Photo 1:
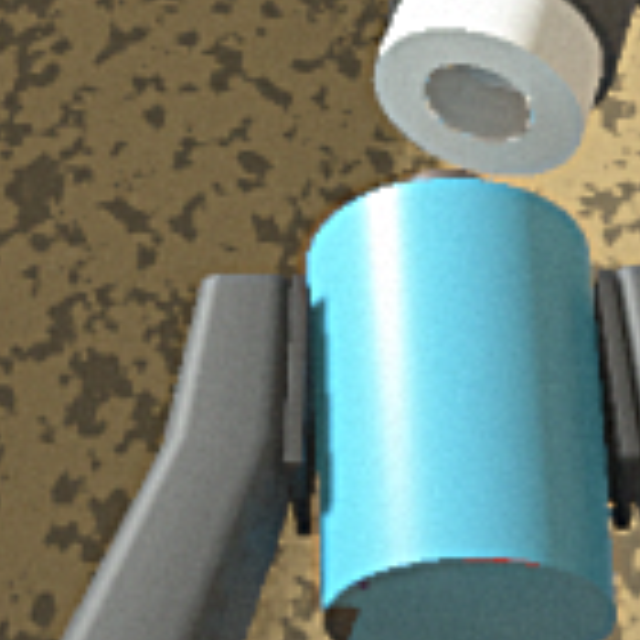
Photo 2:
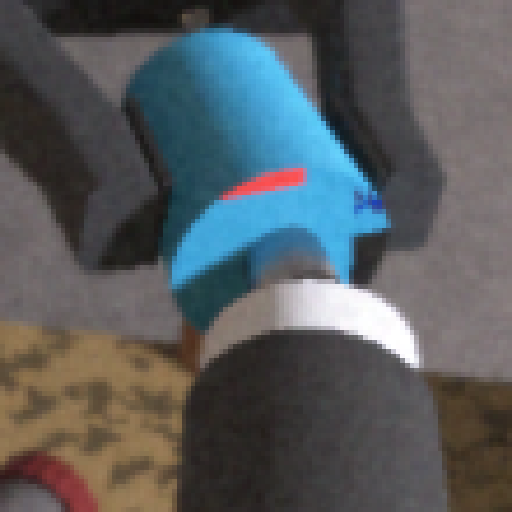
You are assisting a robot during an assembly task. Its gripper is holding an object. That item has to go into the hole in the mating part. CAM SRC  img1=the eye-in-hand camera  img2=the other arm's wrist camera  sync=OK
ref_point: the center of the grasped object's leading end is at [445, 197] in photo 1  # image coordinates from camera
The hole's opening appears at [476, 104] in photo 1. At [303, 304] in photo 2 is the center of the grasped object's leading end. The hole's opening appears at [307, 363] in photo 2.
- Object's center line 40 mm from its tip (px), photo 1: [468, 612]
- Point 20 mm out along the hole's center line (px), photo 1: [418, 259]
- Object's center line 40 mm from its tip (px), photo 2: [204, 106]
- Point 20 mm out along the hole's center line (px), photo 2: [306, 246]
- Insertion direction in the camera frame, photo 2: [-0.02, 0.54, -0.84]
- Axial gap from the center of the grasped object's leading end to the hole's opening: 11.3 mm
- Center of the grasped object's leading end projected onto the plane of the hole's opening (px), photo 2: [304, 373]
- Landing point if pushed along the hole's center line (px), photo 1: [476, 113]
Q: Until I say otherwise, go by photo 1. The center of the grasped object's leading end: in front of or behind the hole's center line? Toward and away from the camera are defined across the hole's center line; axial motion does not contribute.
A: Behind
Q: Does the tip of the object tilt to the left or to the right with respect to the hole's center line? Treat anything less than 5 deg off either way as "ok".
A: Left
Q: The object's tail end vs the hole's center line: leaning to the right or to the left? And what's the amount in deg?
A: Right, 19 deg
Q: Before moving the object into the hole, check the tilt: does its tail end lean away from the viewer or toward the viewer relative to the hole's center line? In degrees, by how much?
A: Toward, 4 deg
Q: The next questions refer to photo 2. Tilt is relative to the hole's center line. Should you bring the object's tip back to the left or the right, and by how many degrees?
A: The left, 19°
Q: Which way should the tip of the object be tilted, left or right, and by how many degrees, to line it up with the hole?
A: Left, 19 degrees
